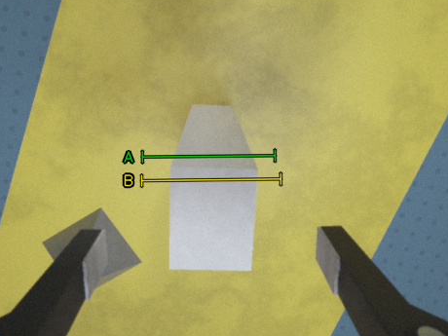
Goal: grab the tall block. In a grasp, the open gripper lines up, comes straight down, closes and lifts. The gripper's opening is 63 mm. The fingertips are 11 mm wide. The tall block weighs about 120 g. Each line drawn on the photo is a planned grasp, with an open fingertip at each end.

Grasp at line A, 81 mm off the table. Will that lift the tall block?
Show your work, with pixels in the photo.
Open fingertips: [142, 156] and [274, 155]
Way in: clear.
The fingers overlap it by 42 mm from their tips.
Width at the pads: 28 mm
Once gripped, the pads press on it head-on.
Weight: about 120 g
Center of mass: [211, 159], 9 mm horizontally from the middle of where it's gripped
The pads can hold that.
Answer: Yes
